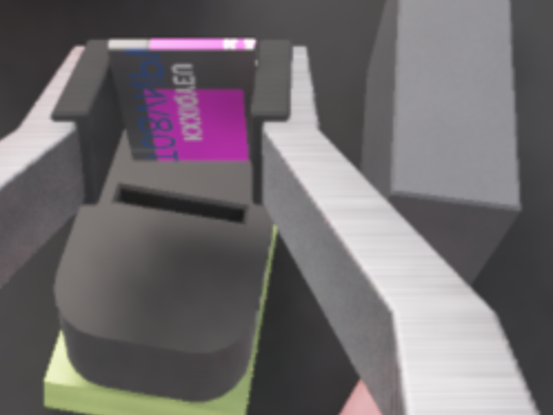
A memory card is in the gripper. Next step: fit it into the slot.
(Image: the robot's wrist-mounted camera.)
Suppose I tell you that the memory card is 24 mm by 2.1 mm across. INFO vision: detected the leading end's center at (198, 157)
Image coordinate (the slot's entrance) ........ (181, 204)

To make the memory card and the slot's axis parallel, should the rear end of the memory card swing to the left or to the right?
Right
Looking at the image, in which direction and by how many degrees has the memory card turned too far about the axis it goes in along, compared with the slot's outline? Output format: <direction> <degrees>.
counterclockwise 7.3
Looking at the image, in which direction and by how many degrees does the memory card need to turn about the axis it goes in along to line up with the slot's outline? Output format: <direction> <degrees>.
clockwise 7.3
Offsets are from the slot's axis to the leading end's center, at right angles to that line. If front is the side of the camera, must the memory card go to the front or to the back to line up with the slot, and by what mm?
To the front, 1.9 mm.
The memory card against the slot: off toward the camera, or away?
away
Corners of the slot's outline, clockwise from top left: (120, 186), (245, 207), (242, 222), (115, 200)
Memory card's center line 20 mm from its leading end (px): (188, 90)
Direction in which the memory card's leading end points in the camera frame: [0.00, 0.72, 0.70]
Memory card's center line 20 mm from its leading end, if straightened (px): (200, 91)
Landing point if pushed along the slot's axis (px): (196, 195)
